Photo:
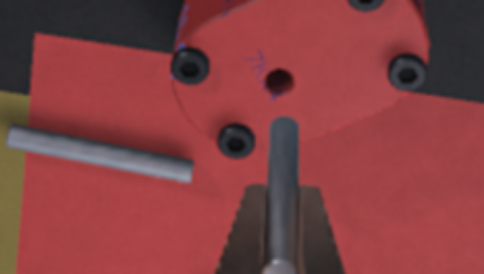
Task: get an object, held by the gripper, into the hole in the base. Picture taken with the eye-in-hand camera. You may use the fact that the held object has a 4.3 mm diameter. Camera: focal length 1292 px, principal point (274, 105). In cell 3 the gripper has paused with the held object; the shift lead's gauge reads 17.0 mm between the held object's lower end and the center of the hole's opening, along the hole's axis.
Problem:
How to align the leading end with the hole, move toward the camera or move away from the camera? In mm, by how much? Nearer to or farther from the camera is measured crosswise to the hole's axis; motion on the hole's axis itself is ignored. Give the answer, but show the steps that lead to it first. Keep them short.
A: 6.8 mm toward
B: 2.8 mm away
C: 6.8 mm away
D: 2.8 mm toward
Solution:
Leading end at (284, 127), hole at (278, 82)
Gap along the axis ≈ 17.0 mm
Pushed straight in, it lands at (285, 66)
Its miss has a component of 15.5 px toward the camera
Scale that way ≈ 5.52 px/mm
Offset = 15.5 / 5.52 = 2.8 mm
=> B
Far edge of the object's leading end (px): (283, 139)
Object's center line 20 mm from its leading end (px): (282, 211)
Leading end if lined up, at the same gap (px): (276, 143)
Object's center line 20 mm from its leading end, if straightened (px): (282, 211)
